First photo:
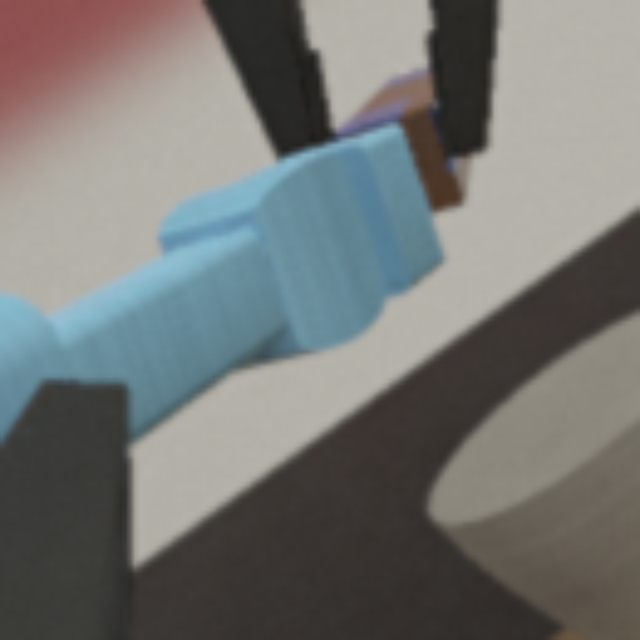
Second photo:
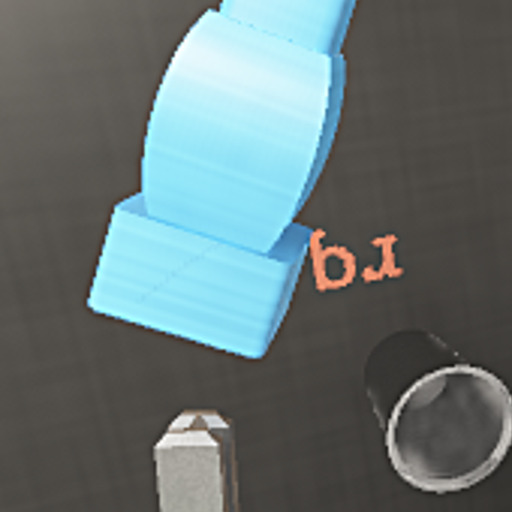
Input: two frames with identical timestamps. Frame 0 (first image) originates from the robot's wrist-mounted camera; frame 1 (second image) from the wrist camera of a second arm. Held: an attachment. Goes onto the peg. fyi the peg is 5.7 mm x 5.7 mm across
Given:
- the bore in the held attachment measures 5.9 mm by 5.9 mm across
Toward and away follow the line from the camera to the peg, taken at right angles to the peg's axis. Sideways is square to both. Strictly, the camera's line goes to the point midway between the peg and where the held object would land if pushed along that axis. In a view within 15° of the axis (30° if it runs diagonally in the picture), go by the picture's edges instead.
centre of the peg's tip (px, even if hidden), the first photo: (384, 195)
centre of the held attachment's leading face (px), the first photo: (361, 211)
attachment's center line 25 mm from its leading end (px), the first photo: (235, 288)
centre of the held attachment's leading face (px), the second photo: (196, 309)
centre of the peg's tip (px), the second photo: (194, 421)
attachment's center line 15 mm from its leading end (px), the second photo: (244, 157)
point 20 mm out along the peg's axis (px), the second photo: (176, 216)
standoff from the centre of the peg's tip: 11 mm
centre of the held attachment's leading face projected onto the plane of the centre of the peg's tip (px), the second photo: (205, 423)
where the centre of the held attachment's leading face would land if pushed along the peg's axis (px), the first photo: (372, 193)
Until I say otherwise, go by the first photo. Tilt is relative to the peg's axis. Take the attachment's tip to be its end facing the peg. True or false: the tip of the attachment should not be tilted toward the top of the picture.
True
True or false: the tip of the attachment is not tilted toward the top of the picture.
False
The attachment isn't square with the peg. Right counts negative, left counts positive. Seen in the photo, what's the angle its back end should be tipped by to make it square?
-19.2°
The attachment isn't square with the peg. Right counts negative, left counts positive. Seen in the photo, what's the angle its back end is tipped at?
19.2°
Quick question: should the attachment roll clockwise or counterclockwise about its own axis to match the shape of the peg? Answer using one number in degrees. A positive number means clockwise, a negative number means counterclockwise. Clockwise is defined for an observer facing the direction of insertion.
1.1
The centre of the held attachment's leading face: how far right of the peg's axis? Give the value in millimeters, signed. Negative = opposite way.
-1
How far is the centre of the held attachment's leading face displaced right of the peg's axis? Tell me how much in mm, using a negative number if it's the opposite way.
-1
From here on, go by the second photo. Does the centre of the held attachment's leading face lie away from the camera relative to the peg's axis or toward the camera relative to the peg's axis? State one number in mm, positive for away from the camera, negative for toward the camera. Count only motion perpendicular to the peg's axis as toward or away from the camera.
-1
